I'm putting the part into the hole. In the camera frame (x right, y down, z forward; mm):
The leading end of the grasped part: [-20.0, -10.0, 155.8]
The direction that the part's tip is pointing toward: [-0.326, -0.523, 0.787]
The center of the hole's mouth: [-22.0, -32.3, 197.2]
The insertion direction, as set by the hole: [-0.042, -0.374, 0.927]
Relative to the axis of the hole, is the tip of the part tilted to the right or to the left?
Left
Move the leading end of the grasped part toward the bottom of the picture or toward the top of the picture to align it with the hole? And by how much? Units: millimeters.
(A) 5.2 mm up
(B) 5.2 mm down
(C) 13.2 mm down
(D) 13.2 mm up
A
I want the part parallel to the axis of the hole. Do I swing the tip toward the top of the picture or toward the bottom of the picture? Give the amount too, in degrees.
11.0° down
